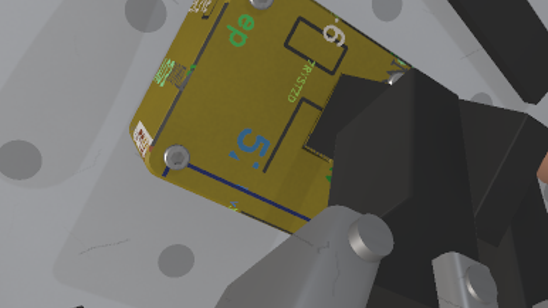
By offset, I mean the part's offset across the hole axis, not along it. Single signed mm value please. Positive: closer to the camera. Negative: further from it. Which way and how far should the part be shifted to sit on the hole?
-1.1
